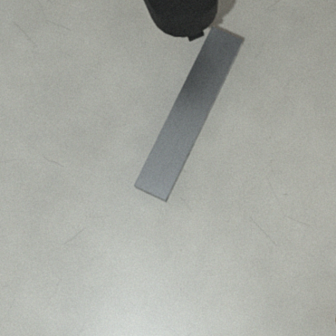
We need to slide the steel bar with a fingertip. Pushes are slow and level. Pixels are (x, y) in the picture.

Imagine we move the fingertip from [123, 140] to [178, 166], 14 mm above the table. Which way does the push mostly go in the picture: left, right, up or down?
right

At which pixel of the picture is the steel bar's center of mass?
[189, 113]

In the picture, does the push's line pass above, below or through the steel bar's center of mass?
Below it

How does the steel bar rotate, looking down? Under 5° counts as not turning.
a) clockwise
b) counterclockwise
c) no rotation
b
